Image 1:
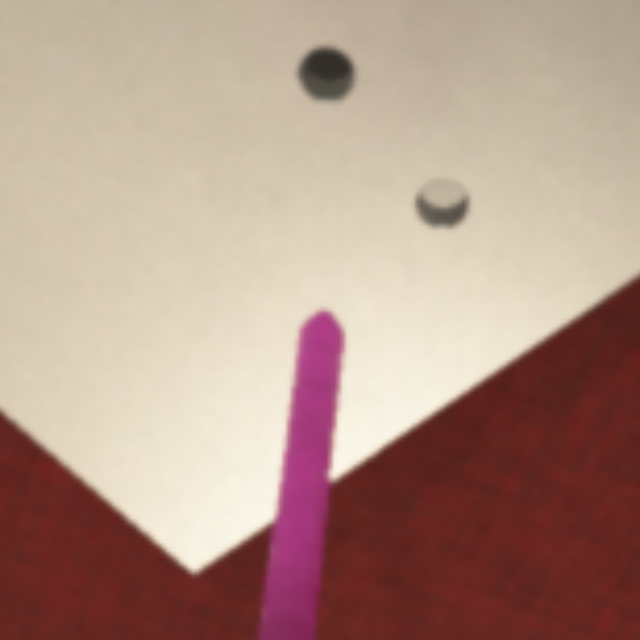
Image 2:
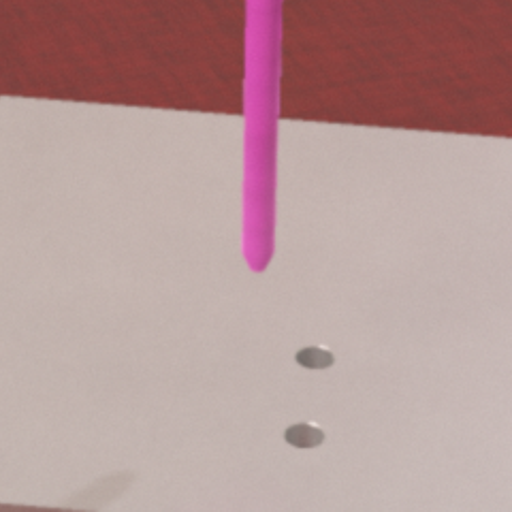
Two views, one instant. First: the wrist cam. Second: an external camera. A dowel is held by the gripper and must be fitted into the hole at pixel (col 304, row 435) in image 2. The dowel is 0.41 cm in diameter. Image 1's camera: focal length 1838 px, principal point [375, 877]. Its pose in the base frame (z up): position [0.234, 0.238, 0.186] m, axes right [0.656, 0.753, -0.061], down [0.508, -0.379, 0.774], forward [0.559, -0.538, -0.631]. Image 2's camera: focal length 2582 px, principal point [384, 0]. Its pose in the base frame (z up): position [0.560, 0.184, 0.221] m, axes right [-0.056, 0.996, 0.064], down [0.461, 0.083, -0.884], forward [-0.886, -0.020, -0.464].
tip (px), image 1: [324, 319]
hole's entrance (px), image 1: [442, 204]
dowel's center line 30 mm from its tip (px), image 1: [296, 551]
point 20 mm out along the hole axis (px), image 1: [433, 327]
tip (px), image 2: [257, 267]
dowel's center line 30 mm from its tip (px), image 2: [262, 55]
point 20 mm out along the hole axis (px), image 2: [312, 300]
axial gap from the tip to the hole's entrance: 19.6 mm
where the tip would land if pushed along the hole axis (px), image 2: [251, 398]
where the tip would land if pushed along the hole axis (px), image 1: [340, 199]
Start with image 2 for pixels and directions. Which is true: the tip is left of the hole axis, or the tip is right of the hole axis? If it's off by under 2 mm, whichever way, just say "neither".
left
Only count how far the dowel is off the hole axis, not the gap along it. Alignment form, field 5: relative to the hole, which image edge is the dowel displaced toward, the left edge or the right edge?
Left edge
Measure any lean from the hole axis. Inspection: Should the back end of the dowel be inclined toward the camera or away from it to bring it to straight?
The back end should be inclined 2° away from the camera.
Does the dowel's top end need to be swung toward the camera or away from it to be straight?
The top end needs to be swung away from the camera.
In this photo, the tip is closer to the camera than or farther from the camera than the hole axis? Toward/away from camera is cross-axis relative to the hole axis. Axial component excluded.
farther
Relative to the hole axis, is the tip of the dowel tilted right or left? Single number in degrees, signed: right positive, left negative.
1
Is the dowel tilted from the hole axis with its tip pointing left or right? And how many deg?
right, 1°
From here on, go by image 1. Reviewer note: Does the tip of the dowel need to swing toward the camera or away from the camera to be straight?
The tip needs to swing 2° away from the camera.
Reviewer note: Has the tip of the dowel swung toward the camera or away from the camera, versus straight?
The tip has swung 2° toward the camera.
